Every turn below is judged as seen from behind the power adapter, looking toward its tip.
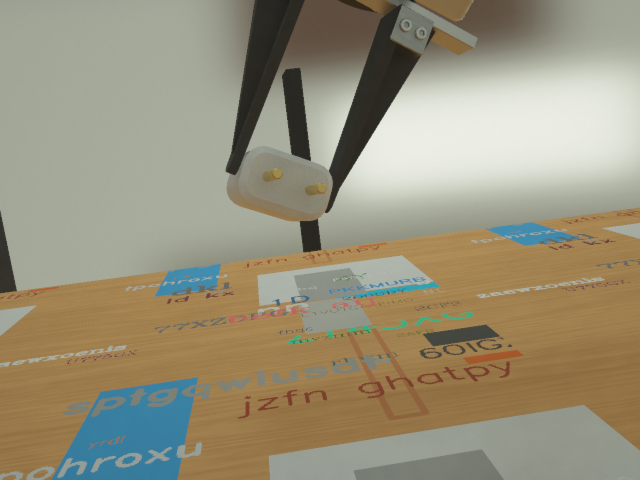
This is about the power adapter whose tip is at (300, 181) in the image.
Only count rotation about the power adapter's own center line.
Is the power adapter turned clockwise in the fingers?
Yes
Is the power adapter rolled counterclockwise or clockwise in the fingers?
Clockwise
